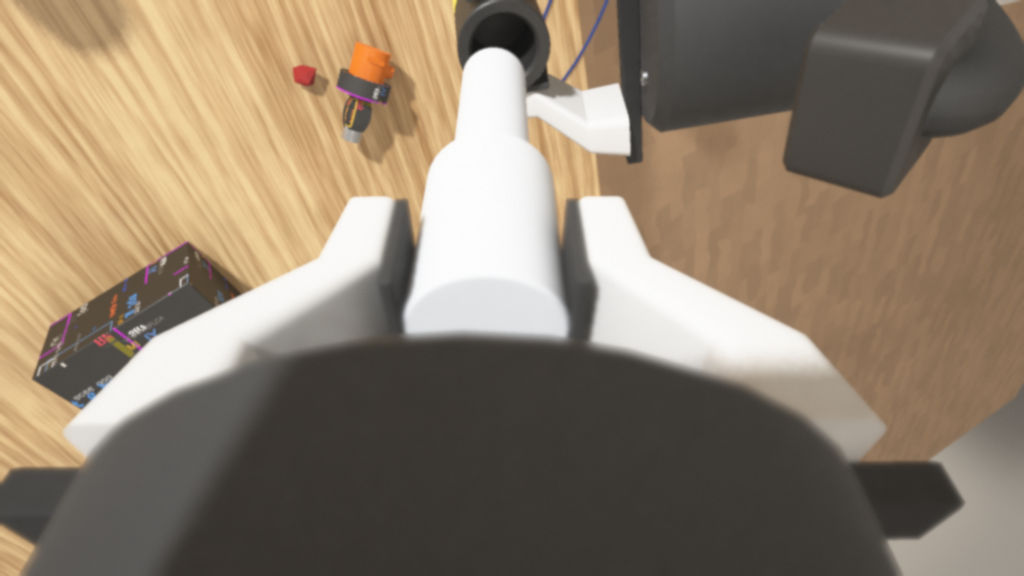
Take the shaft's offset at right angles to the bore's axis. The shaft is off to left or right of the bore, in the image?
Left

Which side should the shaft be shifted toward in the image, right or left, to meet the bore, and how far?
Right, 4.7 mm

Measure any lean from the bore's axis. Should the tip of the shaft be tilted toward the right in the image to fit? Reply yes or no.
no

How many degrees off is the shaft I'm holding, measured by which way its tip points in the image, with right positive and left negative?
5.4°
